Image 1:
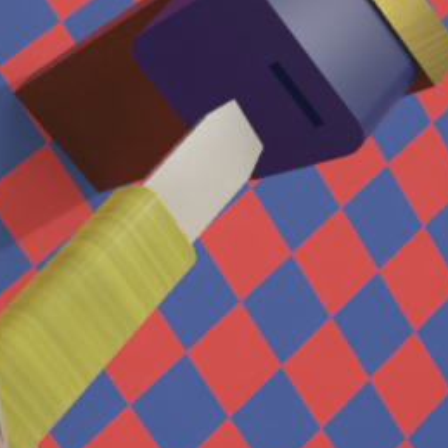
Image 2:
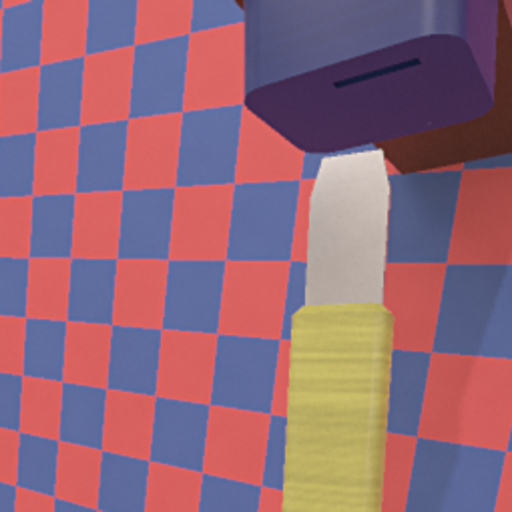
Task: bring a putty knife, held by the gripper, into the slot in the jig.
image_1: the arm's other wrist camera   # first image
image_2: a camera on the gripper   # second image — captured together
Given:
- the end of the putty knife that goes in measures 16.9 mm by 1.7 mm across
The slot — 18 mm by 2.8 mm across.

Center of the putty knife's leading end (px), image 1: (247, 123)
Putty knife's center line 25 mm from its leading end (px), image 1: (178, 199)
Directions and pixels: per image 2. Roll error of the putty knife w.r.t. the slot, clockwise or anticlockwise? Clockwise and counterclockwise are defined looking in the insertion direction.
Clockwise
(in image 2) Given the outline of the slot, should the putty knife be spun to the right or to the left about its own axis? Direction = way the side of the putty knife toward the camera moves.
Left
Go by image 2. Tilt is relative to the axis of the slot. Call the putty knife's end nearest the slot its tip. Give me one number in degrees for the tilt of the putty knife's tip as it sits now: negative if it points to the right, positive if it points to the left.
-2°
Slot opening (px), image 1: (296, 95)
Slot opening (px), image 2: (375, 73)
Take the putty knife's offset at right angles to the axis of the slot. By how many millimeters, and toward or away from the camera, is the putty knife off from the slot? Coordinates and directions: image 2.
1.2 mm away from the camera.
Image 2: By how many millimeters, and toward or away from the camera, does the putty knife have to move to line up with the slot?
1.2 mm toward the camera.
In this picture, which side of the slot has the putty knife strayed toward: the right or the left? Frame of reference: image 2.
It has strayed toward the left.
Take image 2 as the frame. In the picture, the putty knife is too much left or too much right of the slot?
Too much left
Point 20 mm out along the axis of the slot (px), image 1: (244, 155)
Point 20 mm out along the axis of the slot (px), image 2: (373, 175)
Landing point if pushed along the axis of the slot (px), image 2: (353, 79)
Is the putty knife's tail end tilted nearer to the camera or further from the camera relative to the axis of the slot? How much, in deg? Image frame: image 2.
1° nearer
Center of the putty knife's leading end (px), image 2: (352, 154)
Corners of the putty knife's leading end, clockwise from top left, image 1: (230, 100), (234, 99), (263, 146), (259, 147)
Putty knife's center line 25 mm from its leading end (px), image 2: (345, 276)
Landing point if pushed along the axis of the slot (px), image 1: (286, 78)
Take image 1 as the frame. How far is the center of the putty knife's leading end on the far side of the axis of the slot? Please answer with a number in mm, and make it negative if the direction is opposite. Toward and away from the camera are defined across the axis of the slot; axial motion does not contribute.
-2.2
